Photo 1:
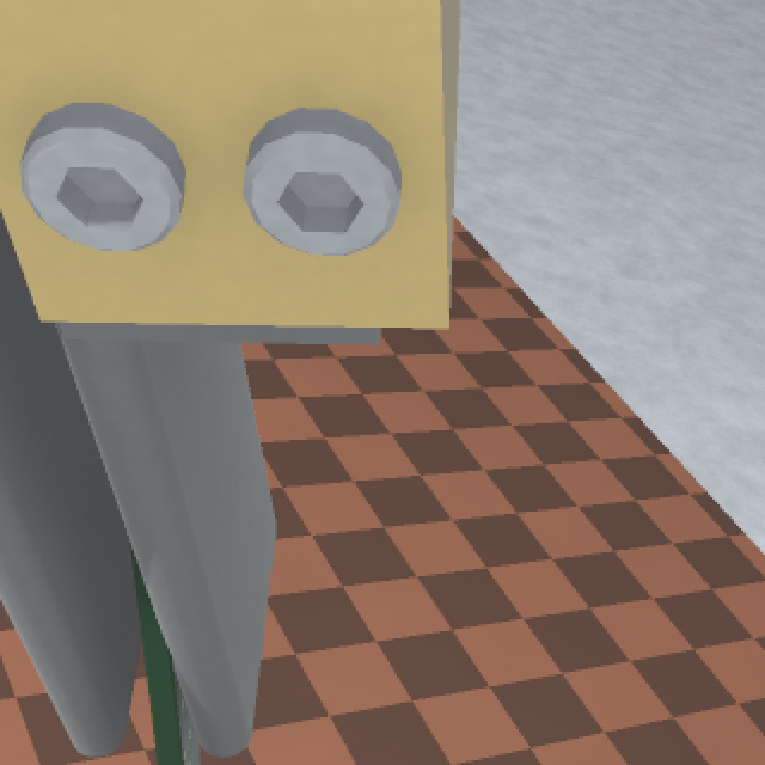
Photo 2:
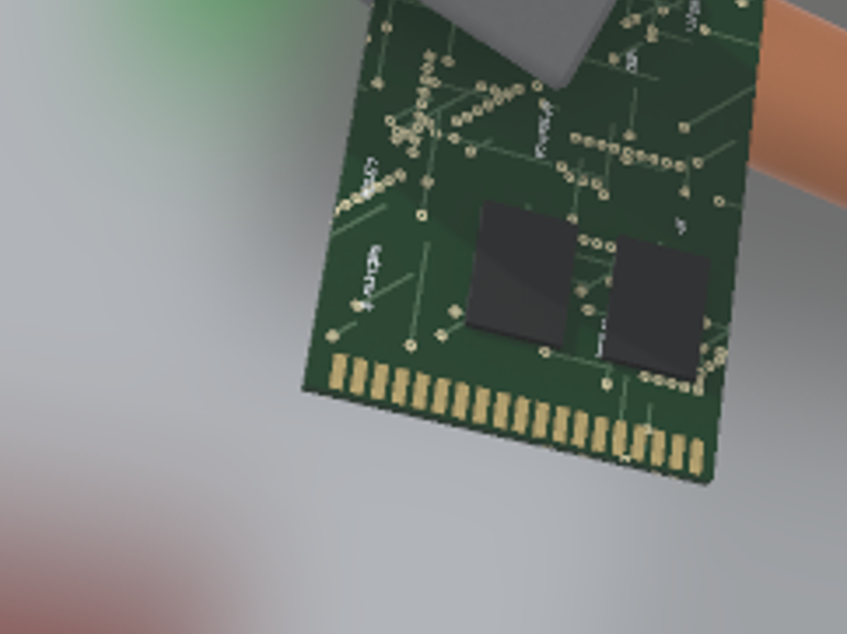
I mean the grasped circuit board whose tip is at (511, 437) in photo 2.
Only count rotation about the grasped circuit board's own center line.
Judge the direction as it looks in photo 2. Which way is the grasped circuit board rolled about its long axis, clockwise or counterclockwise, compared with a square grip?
Counterclockwise

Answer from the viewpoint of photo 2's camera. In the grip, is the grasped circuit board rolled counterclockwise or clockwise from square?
Counterclockwise

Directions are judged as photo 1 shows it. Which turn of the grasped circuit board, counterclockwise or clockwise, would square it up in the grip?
Counterclockwise

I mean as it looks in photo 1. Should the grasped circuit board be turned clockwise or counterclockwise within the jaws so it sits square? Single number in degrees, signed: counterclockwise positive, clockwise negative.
2.6
